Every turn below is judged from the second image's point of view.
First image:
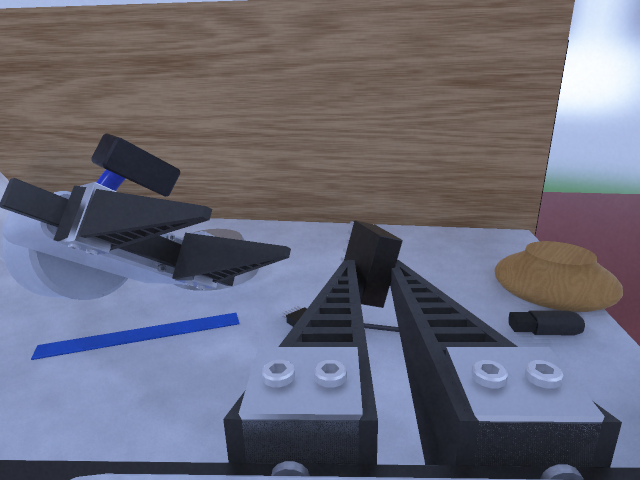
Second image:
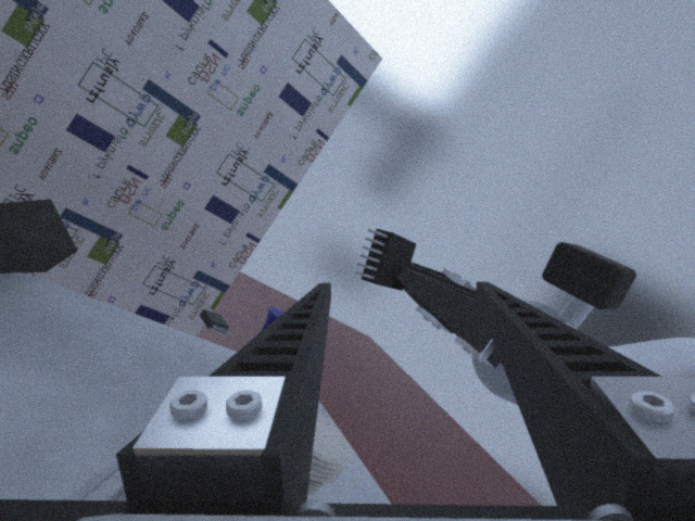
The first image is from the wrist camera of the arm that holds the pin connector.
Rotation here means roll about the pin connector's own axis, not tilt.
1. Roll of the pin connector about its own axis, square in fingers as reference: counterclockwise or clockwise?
counterclockwise
